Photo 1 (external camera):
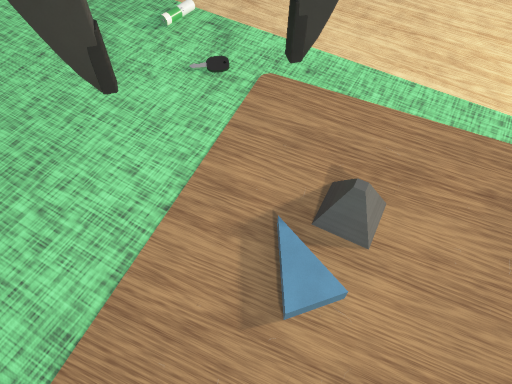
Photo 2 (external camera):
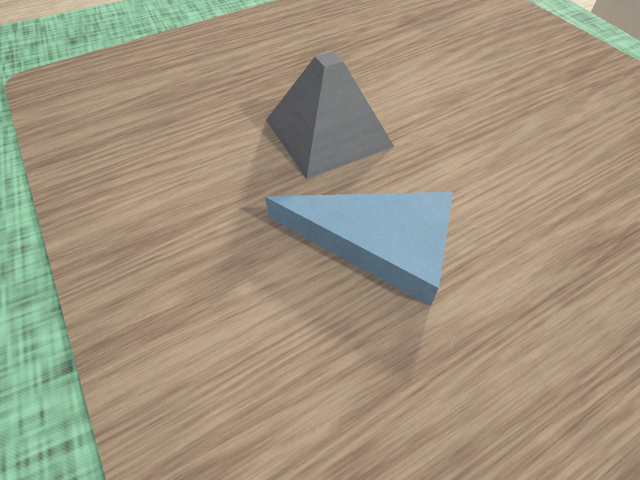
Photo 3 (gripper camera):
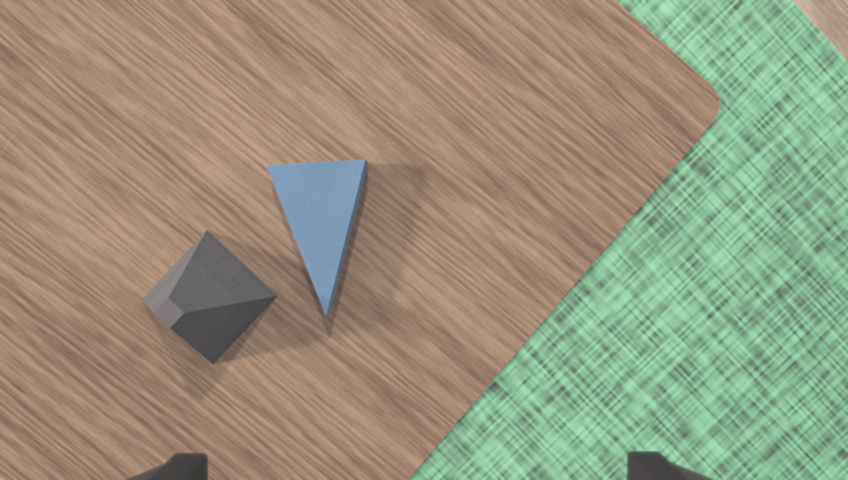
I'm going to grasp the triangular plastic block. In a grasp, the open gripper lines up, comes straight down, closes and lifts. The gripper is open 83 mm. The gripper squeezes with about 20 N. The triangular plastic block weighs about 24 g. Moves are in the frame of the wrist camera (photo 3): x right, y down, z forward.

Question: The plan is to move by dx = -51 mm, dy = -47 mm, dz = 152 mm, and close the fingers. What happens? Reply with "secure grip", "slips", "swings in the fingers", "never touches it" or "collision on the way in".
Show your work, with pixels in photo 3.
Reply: Open fingertips: [238, 238] and [402, 238]
Their height above the table: 8 mm
Way in: clear.
The fingers overlap it by 6 mm from their tips.
Width at the pads: 26 mm
Once gripped, the pads press on it about 20° from head-on.
Weight: about 24 g
Center of mass: [321, 214], 12 mm horizontally from the middle of where it's gripped
The pads can hold that.
Answer: secure grip
